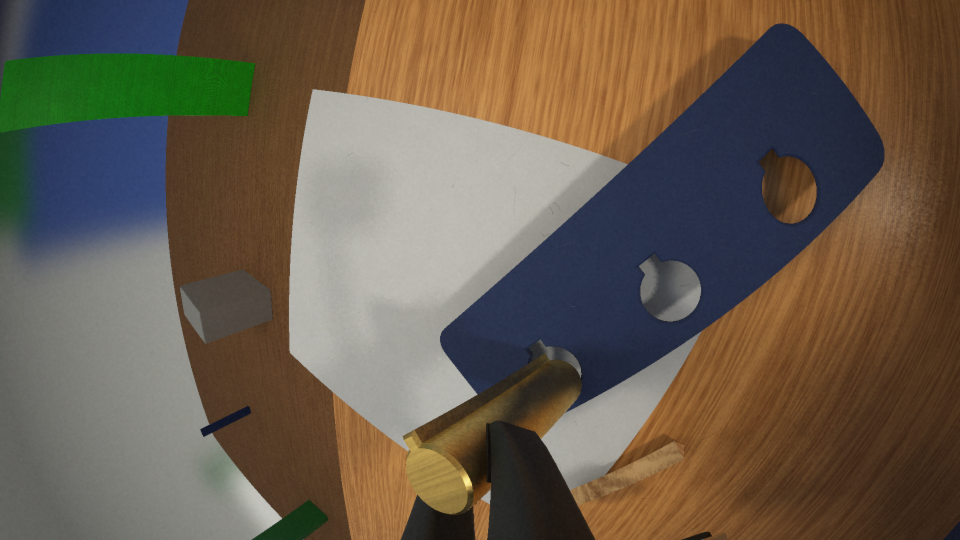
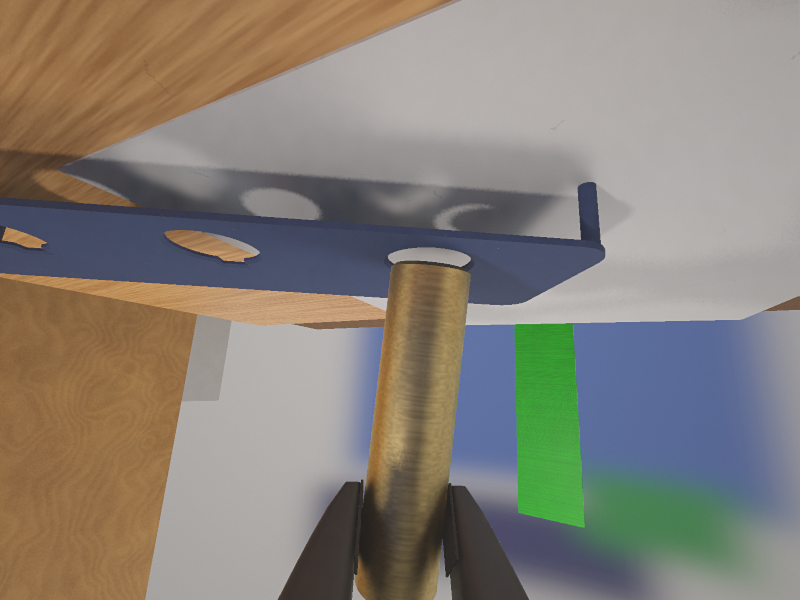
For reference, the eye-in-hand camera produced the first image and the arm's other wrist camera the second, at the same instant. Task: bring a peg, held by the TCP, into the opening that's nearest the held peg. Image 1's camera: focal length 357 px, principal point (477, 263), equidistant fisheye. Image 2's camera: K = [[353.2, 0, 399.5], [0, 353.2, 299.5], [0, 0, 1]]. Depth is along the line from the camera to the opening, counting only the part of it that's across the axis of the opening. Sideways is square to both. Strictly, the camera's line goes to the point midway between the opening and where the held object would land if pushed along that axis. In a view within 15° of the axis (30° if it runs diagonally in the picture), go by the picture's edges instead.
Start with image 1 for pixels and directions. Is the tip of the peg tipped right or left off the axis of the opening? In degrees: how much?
8 deg right

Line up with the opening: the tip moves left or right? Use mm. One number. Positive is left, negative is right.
4.8

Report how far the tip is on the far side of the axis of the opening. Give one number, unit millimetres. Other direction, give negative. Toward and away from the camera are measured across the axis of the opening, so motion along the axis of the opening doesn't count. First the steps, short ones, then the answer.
Image 1: tip at (558, 382), opening at (554, 371)
Image 2: tip at (431, 267), opening at (428, 264)
Let g be the gap along the axis, d the offset away from image 1's camera, and s the offset to the right in image 1
s ≈ 4.8 mm
In image 1 it looks 3.4 mm out along the axis: 0.55 g + 0.84 d - 0.02 s = 3.4
In image 2 it looks 1.1 mm out along the axis: 0.95 g - 0.09 d - 0.31 s = 1.1
Solving: g = 2.9 mm, d = 2.2 mm
Final answer: 2.2

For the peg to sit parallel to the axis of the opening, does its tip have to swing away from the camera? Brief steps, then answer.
If it were straight, the peg would be seen about 34° from end-on
It's seen about 28° from end-on
Its rear end leans 34 - 28 = 6° toward the camera, so its tip points away from the camera
Final answer: no
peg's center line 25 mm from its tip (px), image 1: (538, 400)
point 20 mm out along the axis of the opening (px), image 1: (540, 391)
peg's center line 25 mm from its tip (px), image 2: (422, 348)
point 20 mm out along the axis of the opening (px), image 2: (426, 324)
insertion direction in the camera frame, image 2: [0.05, -0.97, 0.22]
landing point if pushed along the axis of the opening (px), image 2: (431, 258)
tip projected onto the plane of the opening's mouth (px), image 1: (560, 379)
